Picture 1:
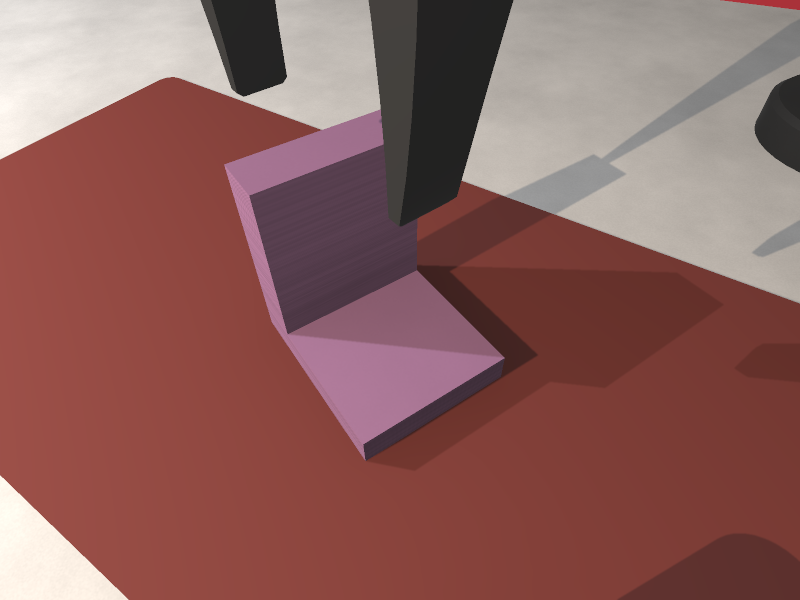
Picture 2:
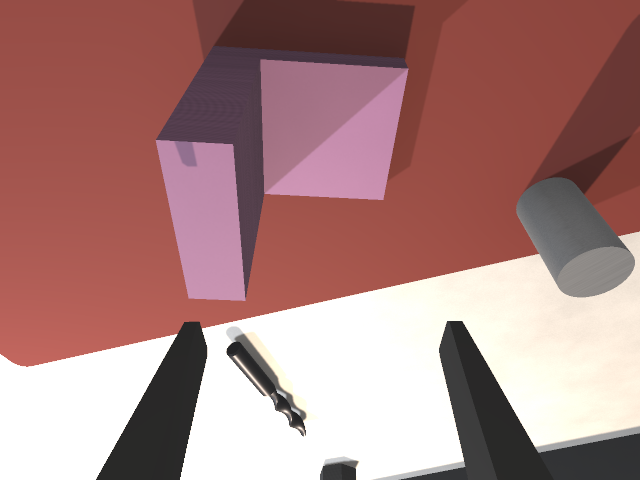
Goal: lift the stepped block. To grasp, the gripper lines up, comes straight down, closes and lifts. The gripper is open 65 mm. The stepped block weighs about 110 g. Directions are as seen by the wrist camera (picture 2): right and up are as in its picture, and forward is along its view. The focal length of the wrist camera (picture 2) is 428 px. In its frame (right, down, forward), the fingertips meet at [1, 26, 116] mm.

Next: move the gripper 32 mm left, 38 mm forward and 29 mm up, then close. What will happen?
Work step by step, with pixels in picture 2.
Open fingertips: [144, 231] and [324, 230]
Their height above the table: 51 mm
Way in: clear.
The fingers overlap it by 23 mm from their tips.
Width at the pads: 19 mm
Once gripped, the pads press on it head-on.
Weight: about 110 g
Center of mass: [262, 154], 22 mm horizontally from the middle of where it's gripped
The pads can hold that.
Answer: It's held firmly, and lifts cleanly.

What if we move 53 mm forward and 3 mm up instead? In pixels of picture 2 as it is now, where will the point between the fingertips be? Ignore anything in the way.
[322, 298]

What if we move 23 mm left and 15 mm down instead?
[240, 391]

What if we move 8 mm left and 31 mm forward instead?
[298, 314]

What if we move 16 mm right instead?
[381, 334]

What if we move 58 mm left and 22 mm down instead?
[111, 414]

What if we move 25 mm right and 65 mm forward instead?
[380, 301]

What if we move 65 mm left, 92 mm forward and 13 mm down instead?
[187, 320]

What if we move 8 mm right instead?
[351, 334]
